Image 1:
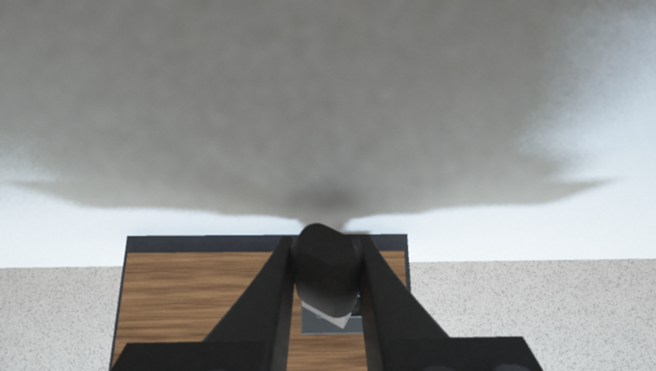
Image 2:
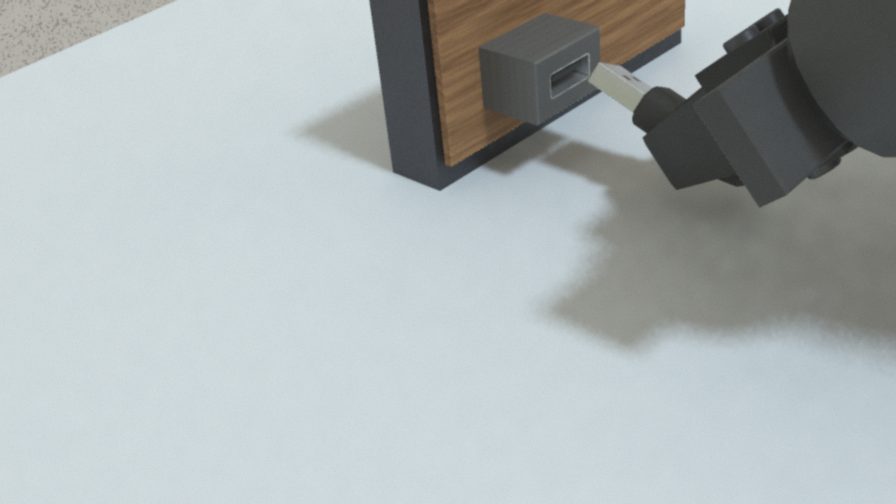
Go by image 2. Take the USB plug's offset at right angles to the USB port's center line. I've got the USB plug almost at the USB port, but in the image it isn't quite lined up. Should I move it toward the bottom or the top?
bottom
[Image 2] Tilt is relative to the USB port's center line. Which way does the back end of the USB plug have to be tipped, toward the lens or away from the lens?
Toward the lens
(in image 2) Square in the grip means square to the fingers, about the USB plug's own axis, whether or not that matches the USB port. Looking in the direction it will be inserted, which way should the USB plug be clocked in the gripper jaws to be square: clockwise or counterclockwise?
Counterclockwise
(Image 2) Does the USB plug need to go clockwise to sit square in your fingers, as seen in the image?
No
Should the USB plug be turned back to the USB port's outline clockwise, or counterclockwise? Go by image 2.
counterclockwise
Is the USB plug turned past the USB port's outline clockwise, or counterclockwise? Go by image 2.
clockwise
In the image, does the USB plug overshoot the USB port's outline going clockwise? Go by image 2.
Yes.
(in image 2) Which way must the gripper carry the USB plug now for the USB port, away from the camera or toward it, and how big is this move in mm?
Toward the camera, 3.2 mm.
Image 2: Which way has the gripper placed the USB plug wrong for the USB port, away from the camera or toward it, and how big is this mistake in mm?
Away from the camera, 3.2 mm.
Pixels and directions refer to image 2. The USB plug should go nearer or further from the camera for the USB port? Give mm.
Nearer, 3.2 mm.
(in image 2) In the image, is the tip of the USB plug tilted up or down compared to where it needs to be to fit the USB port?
up
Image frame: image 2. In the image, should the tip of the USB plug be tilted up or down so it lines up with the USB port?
down
